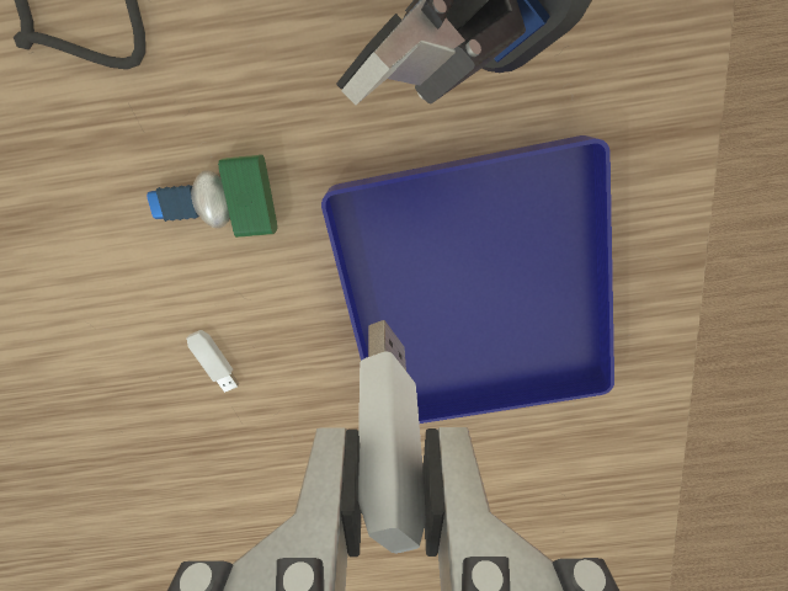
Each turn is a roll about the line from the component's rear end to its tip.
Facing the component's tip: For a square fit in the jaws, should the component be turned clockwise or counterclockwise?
Counterclockwise

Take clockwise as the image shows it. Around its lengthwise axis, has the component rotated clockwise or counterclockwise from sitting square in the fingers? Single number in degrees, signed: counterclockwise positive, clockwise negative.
26

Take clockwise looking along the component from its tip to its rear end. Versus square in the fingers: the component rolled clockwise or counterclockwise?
Clockwise
